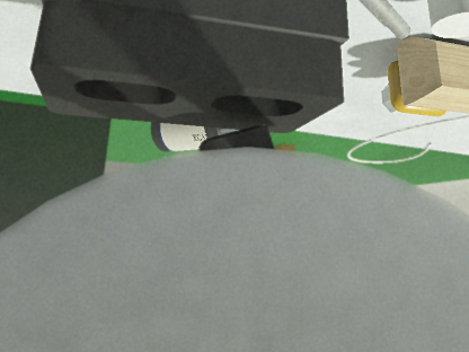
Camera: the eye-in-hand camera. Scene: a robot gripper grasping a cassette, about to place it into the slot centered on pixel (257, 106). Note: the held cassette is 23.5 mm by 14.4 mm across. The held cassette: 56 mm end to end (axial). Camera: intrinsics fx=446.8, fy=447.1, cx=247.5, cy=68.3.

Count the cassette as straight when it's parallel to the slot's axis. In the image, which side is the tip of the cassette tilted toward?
Left

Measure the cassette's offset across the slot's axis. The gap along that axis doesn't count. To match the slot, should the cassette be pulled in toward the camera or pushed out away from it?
Pulled in

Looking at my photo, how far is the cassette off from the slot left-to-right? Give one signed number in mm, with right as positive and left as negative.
-7.6 mm

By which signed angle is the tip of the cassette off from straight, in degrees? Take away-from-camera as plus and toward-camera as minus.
-6°

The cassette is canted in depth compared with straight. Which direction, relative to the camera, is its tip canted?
Toward the camera

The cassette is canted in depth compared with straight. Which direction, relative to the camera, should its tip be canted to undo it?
Away from the camera
